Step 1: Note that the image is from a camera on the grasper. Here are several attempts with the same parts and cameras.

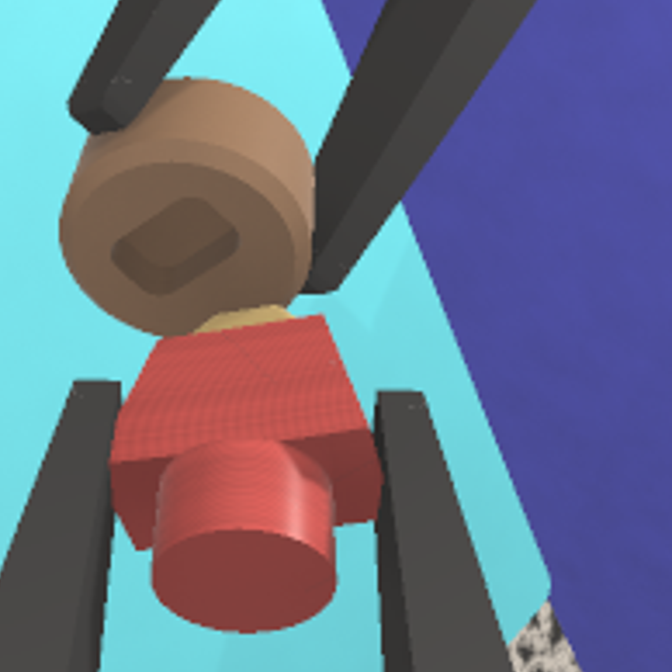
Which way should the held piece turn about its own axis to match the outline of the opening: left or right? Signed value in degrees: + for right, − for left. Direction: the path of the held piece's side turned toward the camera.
-27.4

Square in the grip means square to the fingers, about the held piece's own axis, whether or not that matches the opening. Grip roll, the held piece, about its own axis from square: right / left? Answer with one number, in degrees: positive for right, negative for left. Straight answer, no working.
-15.0

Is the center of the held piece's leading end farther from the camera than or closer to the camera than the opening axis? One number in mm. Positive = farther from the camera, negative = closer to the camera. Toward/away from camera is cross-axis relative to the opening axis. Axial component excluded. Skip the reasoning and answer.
10.4

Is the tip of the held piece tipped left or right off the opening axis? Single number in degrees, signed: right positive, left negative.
-2.6
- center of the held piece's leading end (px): [250, 326]

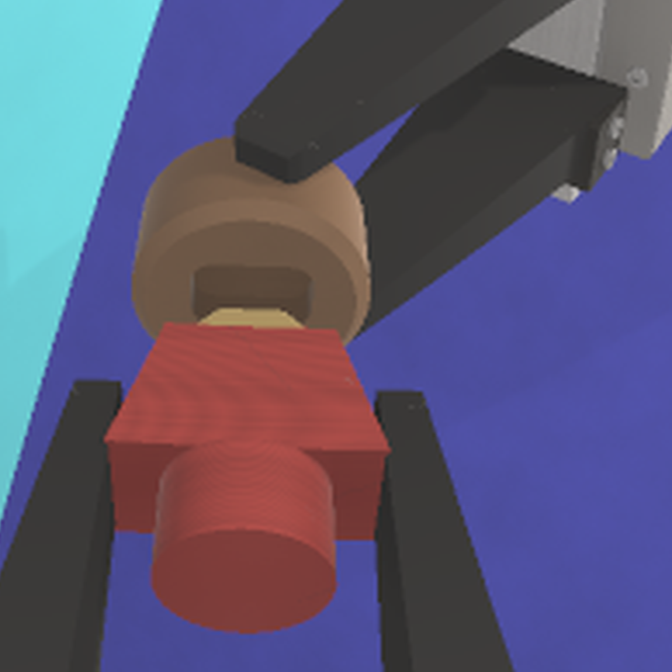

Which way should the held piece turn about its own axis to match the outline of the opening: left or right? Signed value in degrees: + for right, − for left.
0.0

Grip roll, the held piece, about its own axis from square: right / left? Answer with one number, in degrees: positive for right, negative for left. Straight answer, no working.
0.0

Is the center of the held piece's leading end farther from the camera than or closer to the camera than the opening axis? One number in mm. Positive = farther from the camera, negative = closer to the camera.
0.0

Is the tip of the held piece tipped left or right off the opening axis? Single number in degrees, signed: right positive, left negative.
0.0
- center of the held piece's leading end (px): [250, 326]

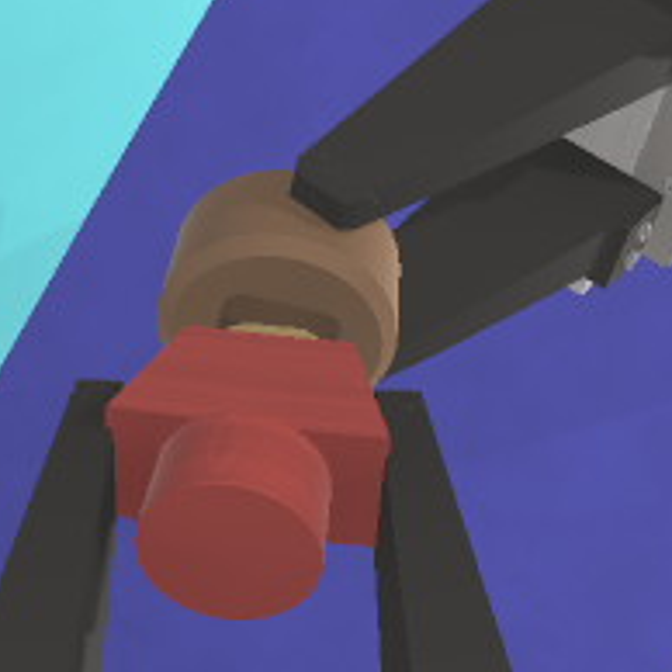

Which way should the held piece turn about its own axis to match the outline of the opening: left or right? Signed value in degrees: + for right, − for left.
10.3

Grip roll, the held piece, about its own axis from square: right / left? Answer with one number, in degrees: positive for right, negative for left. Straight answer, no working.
1.0

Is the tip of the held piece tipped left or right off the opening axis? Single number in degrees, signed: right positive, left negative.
1.6
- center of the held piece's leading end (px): [272, 345]

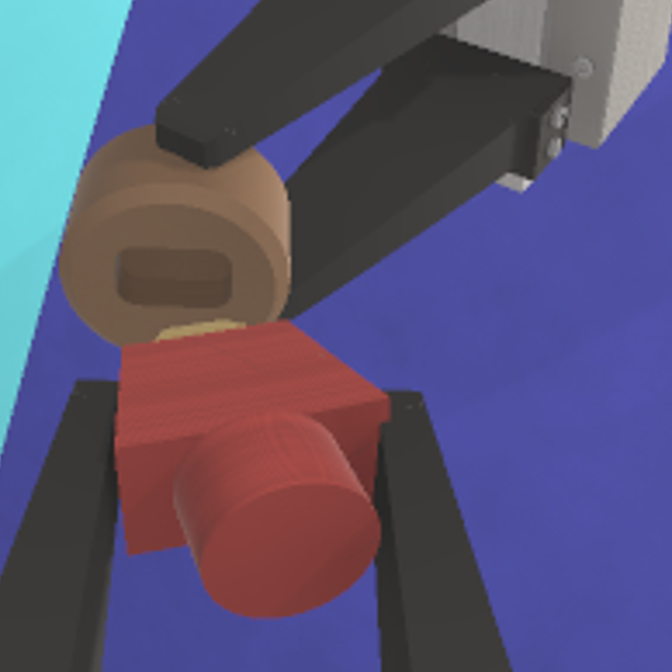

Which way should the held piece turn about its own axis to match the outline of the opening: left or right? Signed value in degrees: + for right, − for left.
1.0

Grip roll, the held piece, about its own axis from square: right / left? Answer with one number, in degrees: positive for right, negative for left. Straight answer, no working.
-3.0

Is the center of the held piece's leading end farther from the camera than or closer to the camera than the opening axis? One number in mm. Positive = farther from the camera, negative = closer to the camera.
0.8

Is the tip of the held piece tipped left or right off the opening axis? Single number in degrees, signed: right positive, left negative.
-16.0
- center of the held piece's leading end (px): [196, 343]

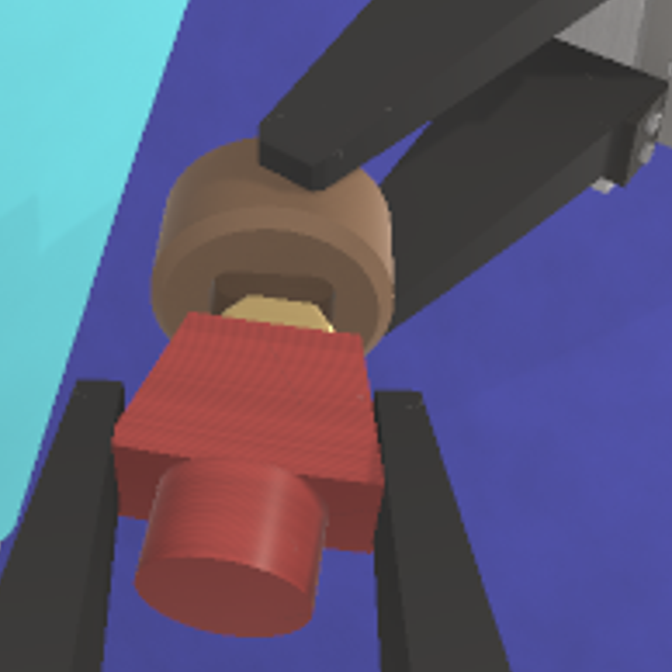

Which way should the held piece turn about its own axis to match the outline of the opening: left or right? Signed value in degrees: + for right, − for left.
0.0

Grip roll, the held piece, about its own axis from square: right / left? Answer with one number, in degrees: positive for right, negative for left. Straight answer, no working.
-0.7

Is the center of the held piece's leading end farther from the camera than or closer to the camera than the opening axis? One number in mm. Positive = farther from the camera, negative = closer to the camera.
-1.4

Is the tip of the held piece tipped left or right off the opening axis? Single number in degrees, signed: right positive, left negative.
5.8
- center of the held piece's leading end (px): [280, 314]
